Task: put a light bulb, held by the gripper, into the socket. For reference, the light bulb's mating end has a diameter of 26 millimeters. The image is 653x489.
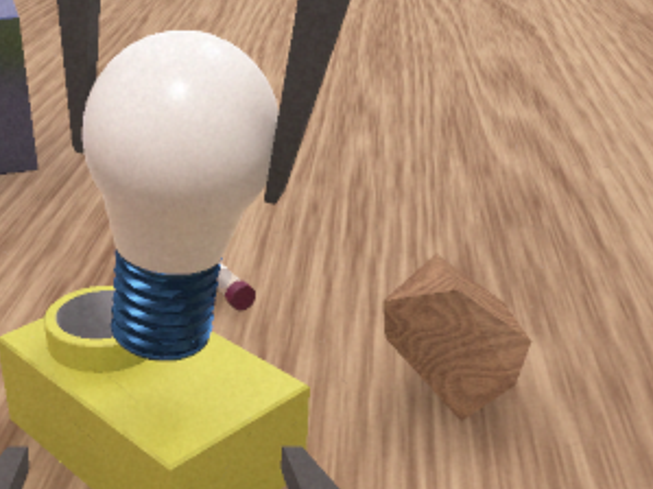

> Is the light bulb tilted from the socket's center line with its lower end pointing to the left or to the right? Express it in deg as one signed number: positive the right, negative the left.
-7
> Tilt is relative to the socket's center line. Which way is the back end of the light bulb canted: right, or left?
It's canted right.
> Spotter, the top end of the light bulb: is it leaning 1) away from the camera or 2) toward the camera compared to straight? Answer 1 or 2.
2
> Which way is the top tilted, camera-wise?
Toward the camera.
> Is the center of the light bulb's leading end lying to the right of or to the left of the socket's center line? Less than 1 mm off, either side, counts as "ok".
Right
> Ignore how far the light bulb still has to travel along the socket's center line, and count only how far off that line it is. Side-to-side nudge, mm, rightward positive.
-15.1 mm
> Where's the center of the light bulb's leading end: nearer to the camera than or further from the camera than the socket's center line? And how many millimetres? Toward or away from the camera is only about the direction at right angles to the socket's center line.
26.0 mm nearer
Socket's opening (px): [102, 313]
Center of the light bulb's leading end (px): [160, 332]
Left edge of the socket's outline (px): [55, 317]
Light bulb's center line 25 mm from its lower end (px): [169, 248]
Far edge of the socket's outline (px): [101, 290]
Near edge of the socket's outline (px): [103, 338]
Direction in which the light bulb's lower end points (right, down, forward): [-0.08, 0.80, 0.59]
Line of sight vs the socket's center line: 59 degrees
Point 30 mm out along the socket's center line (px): [93, 216]
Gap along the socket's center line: 8.6 mm
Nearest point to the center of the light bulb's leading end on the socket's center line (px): [100, 287]
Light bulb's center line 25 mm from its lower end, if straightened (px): [155, 244]
